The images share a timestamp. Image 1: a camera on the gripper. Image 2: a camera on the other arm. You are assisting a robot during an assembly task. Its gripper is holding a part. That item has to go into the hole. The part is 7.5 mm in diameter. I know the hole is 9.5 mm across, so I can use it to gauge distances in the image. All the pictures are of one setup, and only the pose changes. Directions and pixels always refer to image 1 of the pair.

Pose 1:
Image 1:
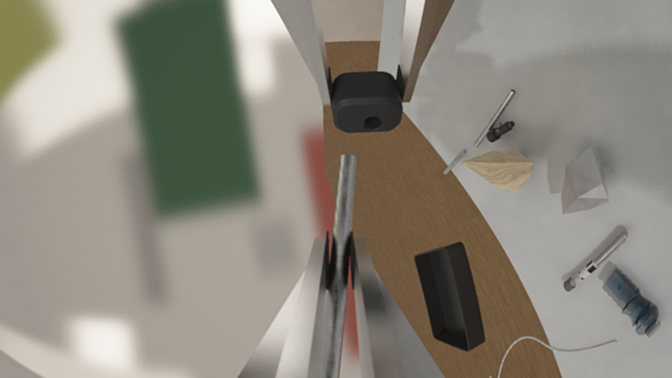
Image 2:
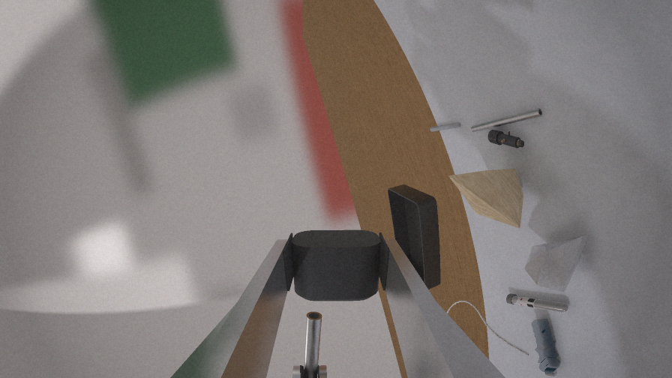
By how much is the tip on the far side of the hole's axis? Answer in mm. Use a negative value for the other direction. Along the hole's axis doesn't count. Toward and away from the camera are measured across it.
2.4

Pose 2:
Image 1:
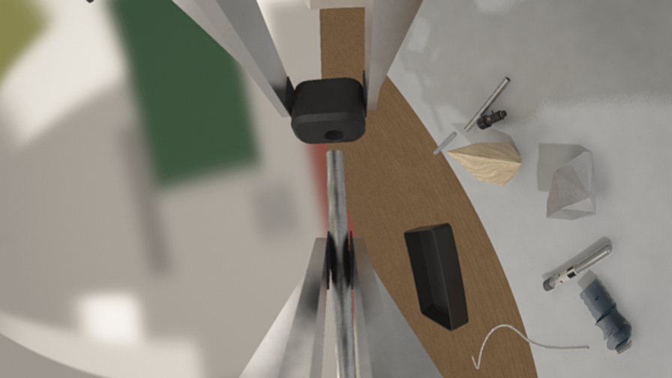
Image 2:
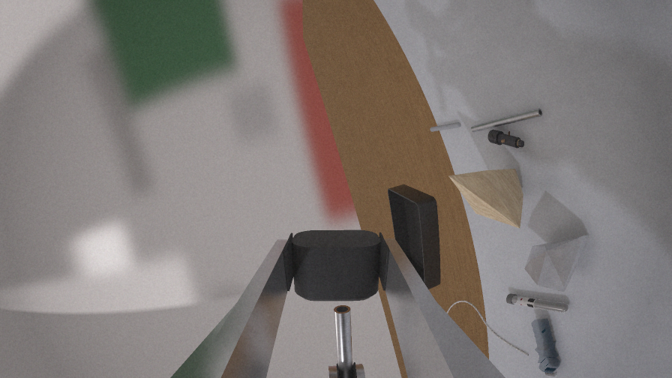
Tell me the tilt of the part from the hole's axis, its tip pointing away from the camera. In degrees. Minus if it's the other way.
2
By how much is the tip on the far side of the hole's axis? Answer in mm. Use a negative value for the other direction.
-2.5

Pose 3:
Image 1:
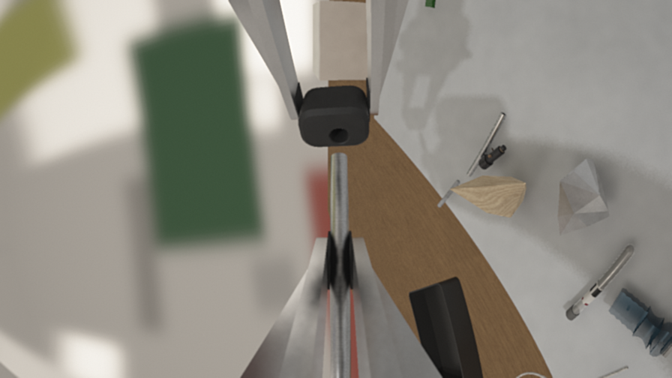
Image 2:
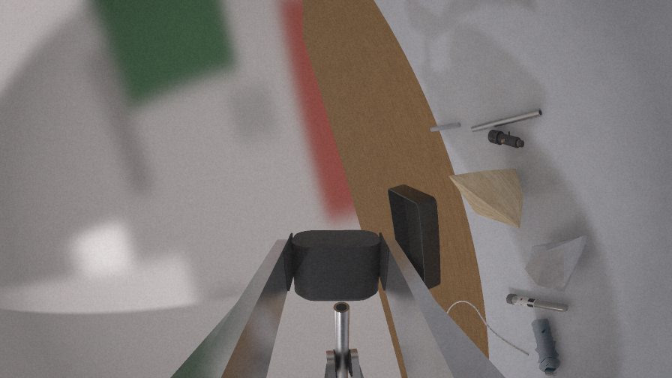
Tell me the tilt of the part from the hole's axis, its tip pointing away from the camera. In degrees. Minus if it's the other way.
-11
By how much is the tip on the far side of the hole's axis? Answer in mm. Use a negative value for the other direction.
2.0

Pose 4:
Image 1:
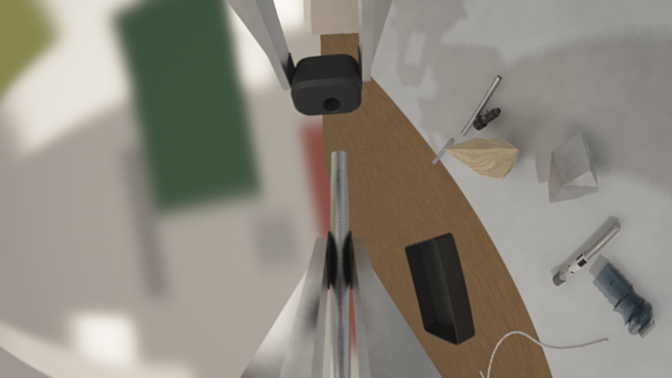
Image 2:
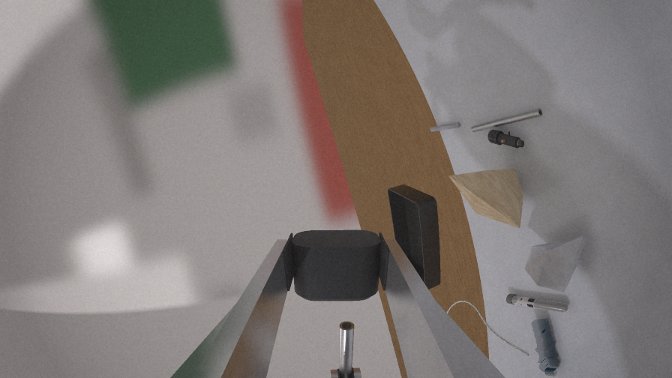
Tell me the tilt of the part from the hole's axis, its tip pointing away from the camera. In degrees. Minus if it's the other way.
-3
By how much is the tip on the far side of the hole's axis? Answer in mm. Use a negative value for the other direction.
5.3

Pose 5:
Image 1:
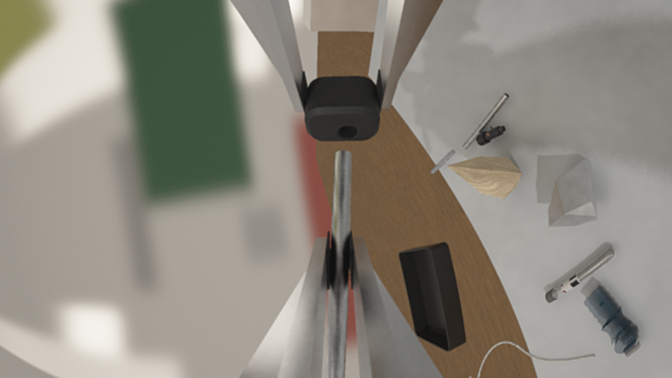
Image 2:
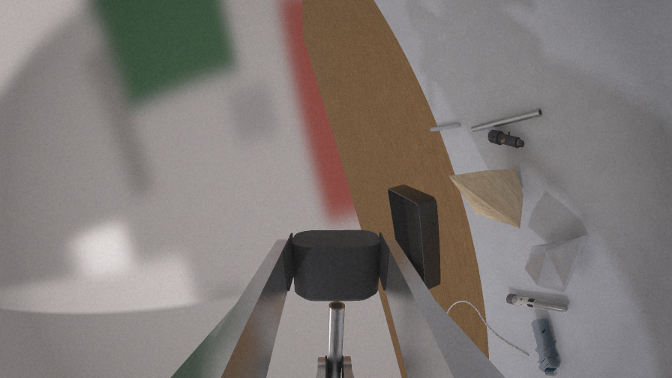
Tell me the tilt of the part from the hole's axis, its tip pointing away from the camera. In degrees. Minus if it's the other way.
-3
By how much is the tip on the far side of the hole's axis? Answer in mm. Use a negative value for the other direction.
1.4

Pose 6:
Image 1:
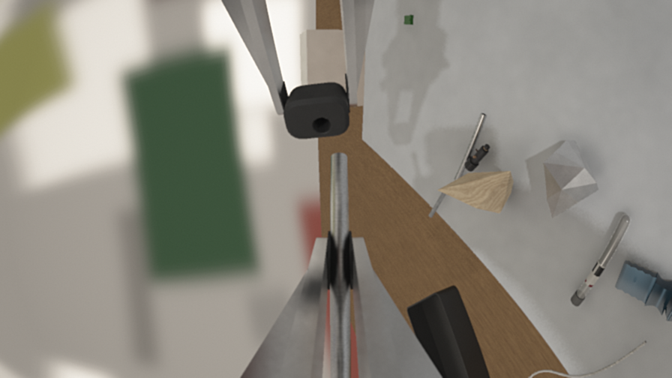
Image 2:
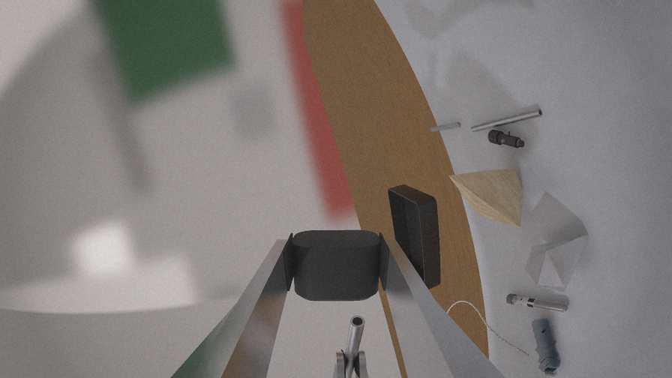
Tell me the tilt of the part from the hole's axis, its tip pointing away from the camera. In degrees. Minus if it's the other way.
-19
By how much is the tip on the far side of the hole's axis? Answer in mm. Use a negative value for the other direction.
3.4
